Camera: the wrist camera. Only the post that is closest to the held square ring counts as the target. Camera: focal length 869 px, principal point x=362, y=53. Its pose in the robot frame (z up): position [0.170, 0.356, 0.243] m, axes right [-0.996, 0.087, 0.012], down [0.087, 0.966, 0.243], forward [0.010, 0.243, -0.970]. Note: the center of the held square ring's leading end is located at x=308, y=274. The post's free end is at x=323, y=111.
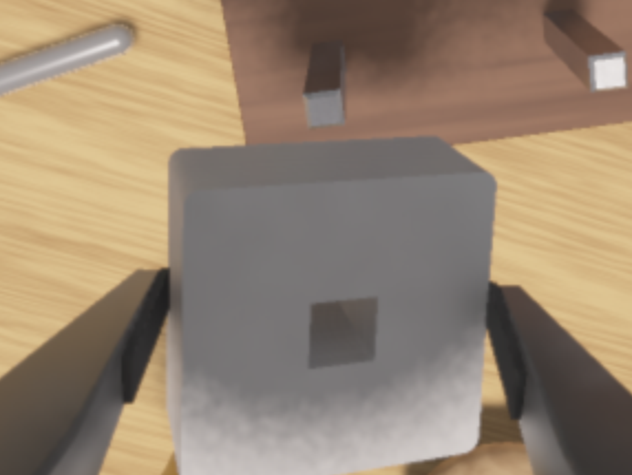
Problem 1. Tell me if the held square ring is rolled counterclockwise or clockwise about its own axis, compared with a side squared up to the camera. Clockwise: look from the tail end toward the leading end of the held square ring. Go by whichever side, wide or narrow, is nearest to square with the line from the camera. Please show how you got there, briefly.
Across its leading end, its midline runs from x=167, y=288 to x=436, y=261
Square to the camera, that would run from x=186, y=352 to x=423, y=200
So it's rolled about 30° clockwise
Final answer: clockwise
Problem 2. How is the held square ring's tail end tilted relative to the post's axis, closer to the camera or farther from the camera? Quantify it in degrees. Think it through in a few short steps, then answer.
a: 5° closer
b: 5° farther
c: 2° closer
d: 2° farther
Leading end at x=308, y=274
10 mm back along its center line: x=327, y=305
If it were straight, that would be at x=305, y=311
The difference has a component of 5.2 px closer to the camera
At about 6.71 px/mm, that's 5.2 / 6.71 = 0.8 mm
Its tail end leans asin(0.8 / 10) = 5° that way, so its leading end points farther from the camera
Final answer: a
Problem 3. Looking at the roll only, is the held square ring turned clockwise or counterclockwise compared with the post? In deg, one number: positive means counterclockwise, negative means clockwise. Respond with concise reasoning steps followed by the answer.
Across its leading end, its midline runs from x=167, y=288 to x=436, y=261
Matched to the post, that would run from x=169, y=313 to x=435, y=238
So it's rolled about 11° clockwise
Final answer: -11
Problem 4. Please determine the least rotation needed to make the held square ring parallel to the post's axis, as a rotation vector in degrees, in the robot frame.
[-1, 18, 0]
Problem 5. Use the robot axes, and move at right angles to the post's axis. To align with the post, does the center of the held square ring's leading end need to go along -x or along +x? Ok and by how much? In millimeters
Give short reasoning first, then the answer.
Move right ≈ -0.2 mm, along [-0.98, 0.19, 0.00]
Move farther from the camera ≈ -2.7 mm, along [0.19, 0.98, 0.00]
x: -0.2 × -0.98 + -2.7 × 0.19 = -0.3 mm
Final answer: -x, 0.3 mm
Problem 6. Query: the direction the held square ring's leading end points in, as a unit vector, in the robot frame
[0.30, 0.02, -0.95]
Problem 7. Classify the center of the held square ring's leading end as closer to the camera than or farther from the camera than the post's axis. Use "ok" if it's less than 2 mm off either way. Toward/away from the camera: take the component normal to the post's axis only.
farther
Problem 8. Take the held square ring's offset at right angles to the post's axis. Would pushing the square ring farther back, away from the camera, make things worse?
Yes
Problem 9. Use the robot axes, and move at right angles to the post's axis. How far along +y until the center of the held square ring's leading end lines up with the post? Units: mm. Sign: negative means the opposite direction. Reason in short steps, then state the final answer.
Move right ≈ -0.2 mm, along [-0.98, 0.19, 0.00]
Move farther from the camera ≈ -2.7 mm, along [0.19, 0.98, 0.00]
y: -0.2 × 0.19 + -2.7 × 0.98 = -2.7 mm
Final answer: -2.7
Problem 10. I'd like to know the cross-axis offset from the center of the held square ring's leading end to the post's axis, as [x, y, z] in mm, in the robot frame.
[-0.4, -2.7, 0.0]
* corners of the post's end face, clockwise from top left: x=307, y=99, x=336, y=95, x=340, y=122, x=311, y=126
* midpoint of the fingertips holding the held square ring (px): x=328, y=294
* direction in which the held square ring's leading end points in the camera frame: [-0.31, -0.19, 0.93]
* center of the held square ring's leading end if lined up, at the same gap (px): x=309, y=257
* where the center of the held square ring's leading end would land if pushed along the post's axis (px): x=323, y=122
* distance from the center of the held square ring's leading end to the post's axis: 2.7 mm
